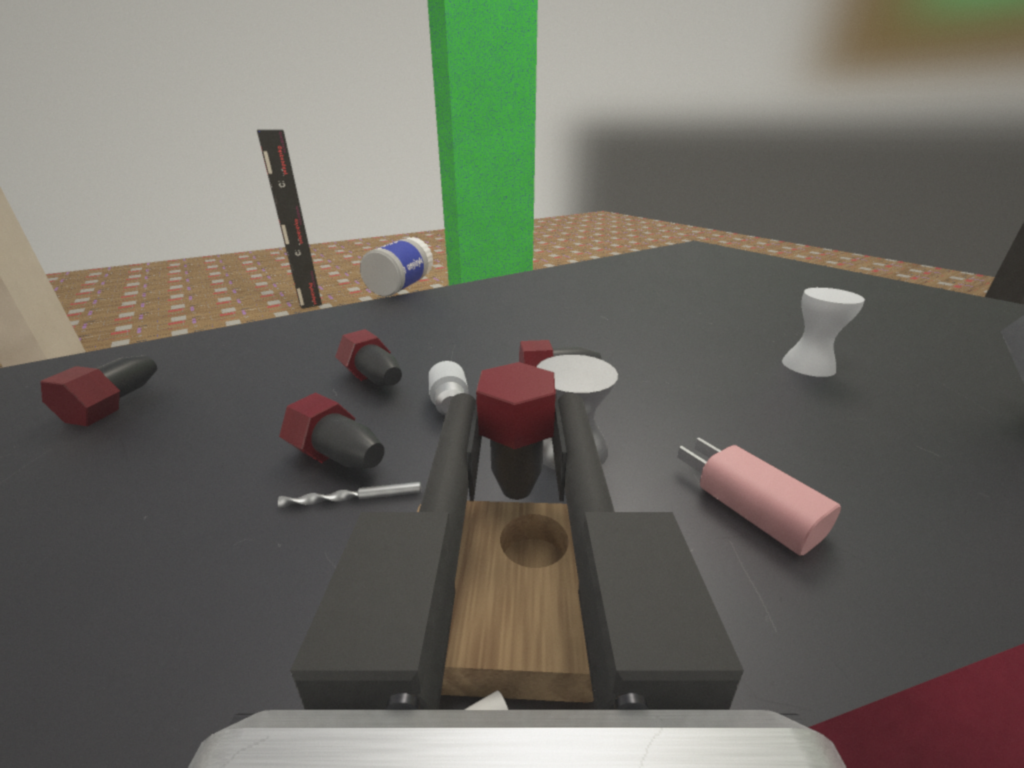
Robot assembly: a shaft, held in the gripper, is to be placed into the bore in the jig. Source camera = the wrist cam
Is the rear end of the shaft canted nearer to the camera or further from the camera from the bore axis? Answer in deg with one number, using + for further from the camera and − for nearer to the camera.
0
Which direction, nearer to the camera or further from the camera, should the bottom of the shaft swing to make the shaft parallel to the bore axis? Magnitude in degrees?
0 deg
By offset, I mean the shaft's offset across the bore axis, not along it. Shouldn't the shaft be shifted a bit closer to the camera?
Yes
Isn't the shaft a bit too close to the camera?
No
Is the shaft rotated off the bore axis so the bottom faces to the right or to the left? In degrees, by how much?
0 deg
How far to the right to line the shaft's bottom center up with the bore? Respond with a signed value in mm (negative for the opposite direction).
7
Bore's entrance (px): (534, 539)
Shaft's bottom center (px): (516, 489)
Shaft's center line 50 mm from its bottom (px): (516, 383)
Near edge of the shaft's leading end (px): (516, 499)
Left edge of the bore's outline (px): (500, 538)
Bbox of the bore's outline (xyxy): [500, 514, 568, 567]
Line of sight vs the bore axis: 42 deg
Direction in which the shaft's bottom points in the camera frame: [0.00, 0.87, 0.49]
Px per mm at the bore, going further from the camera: 2.2
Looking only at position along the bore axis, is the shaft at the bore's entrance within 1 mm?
Yes
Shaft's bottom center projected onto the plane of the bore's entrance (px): (516, 489)
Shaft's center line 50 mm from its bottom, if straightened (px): (516, 383)
